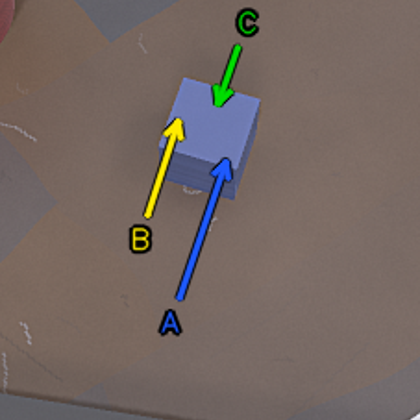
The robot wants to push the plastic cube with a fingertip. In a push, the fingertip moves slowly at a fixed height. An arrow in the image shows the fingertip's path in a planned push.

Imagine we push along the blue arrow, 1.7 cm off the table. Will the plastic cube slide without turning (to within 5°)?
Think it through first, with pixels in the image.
The push goes from (179, 297) to (226, 161).
In the image, it goes mostly up.
The center of mass is at (209, 139). Projected to the push's height, it's at (209, 132).
The push's line passes right of the center of mass.
Pushing up, right of the center of mass, turns it counterclockwise.
Answer: No
